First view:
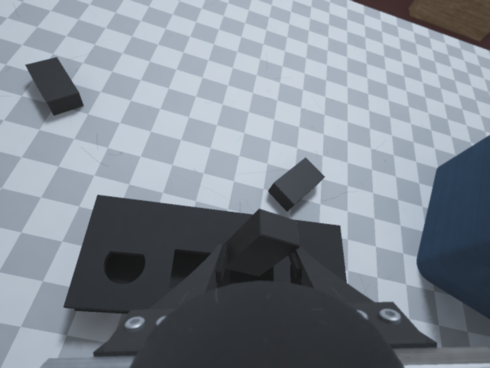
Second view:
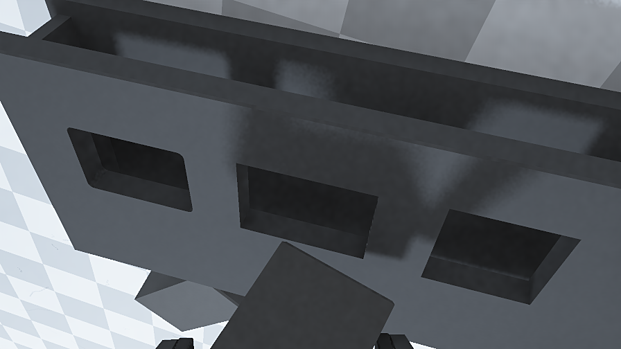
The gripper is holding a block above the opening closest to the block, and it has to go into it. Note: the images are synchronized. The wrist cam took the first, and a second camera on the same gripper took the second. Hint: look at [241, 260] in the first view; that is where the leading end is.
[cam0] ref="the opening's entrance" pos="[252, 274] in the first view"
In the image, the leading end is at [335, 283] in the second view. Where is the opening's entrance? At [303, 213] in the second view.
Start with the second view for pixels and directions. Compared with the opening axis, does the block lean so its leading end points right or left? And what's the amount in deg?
14 deg right
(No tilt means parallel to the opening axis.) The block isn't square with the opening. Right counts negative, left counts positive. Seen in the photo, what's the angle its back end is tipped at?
14°
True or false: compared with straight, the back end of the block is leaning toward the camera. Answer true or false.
false
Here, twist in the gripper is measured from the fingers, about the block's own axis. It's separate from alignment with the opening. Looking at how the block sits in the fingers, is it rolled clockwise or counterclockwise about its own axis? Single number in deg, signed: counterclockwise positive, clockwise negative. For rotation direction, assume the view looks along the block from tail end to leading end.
-1
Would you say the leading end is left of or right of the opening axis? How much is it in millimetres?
9.4 mm right
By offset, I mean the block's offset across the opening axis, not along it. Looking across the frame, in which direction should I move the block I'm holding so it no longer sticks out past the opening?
To the left.
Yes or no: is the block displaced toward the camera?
No
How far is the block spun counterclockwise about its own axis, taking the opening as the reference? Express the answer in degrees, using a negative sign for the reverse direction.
-2
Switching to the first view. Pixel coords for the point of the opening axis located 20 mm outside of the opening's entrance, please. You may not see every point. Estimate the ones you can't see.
[262, 268]
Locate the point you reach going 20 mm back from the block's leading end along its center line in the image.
[259, 244]
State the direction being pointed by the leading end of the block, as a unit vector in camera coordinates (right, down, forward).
[-0.48, 0.57, 0.66]
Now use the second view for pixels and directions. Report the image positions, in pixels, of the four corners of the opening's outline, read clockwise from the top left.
[235, 162], [378, 196], [363, 259], [240, 227]
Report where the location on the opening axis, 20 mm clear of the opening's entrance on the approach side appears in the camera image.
[269, 306]
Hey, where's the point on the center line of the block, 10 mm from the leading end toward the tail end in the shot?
[307, 332]
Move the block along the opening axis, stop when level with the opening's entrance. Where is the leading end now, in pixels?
[346, 242]
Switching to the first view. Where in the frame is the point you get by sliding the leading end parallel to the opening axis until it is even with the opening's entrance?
[237, 263]
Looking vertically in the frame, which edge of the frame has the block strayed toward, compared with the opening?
The top edge
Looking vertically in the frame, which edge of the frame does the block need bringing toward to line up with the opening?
The bottom edge
